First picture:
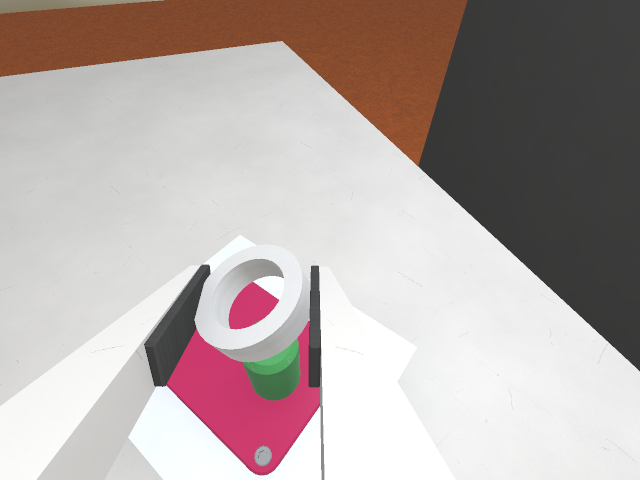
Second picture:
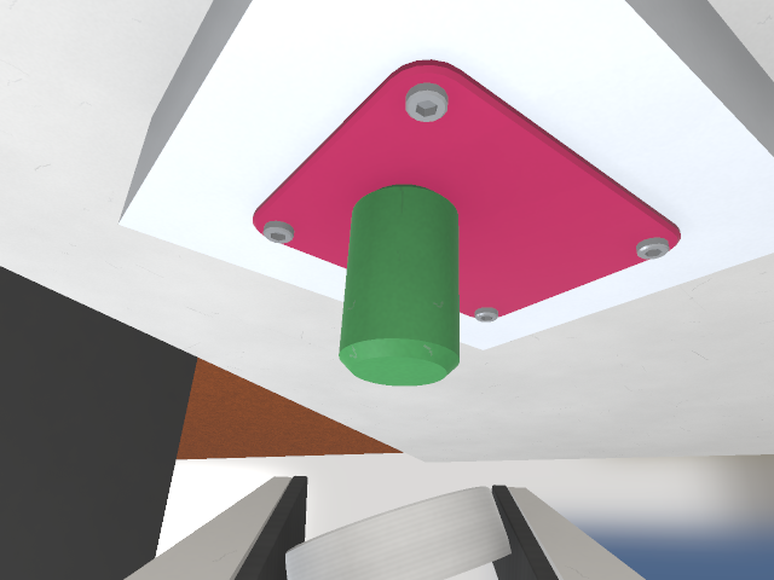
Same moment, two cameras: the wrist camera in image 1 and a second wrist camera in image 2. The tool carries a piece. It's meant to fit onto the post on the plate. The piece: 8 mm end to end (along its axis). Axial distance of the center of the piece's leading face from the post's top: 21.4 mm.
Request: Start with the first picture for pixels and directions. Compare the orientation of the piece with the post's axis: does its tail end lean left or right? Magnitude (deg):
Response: Left, 19 degrees
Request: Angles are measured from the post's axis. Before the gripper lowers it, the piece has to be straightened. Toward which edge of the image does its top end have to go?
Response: Right
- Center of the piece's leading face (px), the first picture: (262, 307)
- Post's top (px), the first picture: (268, 342)
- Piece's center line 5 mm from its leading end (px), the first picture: (253, 298)
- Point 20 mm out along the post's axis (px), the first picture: (260, 310)
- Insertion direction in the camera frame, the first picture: [-0.02, 0.65, 0.76]
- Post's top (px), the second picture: (398, 372)
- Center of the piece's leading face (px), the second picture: (389, 521)
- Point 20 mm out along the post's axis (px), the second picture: (392, 510)
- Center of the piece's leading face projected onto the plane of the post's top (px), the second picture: (395, 372)
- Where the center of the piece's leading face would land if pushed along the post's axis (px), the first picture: (269, 342)
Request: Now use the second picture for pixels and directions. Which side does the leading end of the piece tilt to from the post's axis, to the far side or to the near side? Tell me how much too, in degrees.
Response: Far side, 1 degree
